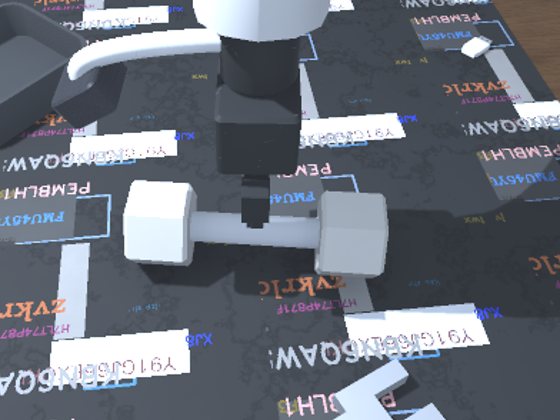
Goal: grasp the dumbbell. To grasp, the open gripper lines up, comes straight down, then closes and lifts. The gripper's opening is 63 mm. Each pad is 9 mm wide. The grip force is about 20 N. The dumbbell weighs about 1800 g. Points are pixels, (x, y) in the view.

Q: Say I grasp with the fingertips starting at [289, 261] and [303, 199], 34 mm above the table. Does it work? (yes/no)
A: no
